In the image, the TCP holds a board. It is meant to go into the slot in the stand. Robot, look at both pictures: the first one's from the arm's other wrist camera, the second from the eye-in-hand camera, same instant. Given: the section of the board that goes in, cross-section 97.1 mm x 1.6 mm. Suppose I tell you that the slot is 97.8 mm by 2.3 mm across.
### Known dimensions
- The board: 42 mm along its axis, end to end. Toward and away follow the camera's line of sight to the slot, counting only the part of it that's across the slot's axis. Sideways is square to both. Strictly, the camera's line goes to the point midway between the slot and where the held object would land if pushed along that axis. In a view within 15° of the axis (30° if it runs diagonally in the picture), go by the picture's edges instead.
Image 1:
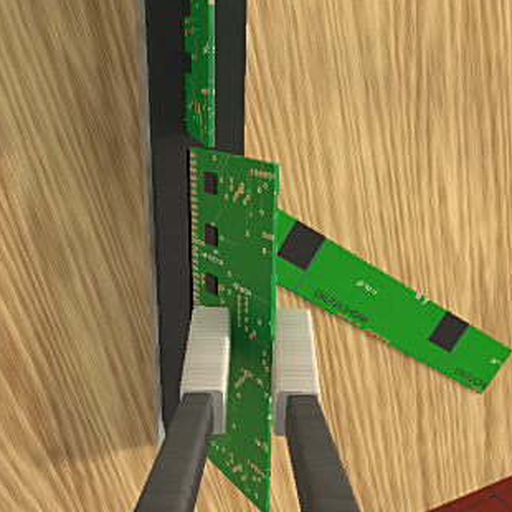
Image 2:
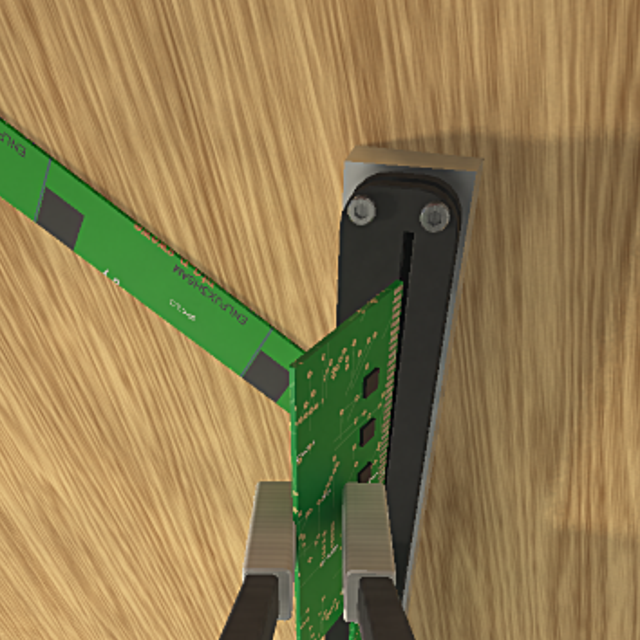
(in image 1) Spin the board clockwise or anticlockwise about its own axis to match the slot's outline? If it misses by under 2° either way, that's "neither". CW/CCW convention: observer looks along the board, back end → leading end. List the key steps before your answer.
Across its leading end, its midline runs from x=191, y=156 to x=198, y=440
Matched to the slot, that would run from x=192, y=156 to x=198, y=440
So it's rolled about 0°
Answer: neither

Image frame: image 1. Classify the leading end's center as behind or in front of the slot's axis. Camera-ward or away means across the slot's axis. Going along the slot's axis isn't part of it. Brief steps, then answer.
Image 1: leading end at x=195, y=311, slot at x=193, y=303
Image 2: leading end at x=384, y=452, slot at x=390, y=406
Let g be the gap along the axis, d the offset away from image 1's camera, and s the offset to the right in image 1
s ≈ -0.3 mm
In image 1 it looks 2.7 mm out along the axis: 0.37 g + 0.93 d = 2.7
In image 2 it looks 11.9 mm out along the axis: 0.58 g - 0.69 d + 0.44 s = 11.9
Solving: g = 16.4 mm, d = -3.6 mm
Answer: In front

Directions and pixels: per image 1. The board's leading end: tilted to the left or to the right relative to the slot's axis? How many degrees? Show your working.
Leading end at x=195, y=311
30 mm back along its center line: x=247, y=344
If it were straight, that would be at x=213, y=351
The difference has a component of 33.9 px to the right
At about 3.73 px/mm, that's 33.9 / 3.73 = 9.1 mm
Its back end leans asin(9.1 / 30) = 18° that way, so its leading end points to the left
Answer: 18° left
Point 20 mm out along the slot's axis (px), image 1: x=203, y=325
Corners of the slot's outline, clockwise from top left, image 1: x=186, y=157, x=194, y=156, x=198, y=425, x=192, y=425
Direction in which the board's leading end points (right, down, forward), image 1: [-0.49, -0.35, 0.80]
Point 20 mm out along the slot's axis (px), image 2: x=376, y=449
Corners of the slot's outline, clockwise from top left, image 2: x=403, y=240, x=413, y=241, x=381, y=526, x=374, y=525
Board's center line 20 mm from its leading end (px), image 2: x=344, y=493
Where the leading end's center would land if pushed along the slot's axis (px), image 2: x=395, y=417
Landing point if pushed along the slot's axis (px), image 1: x=187, y=294
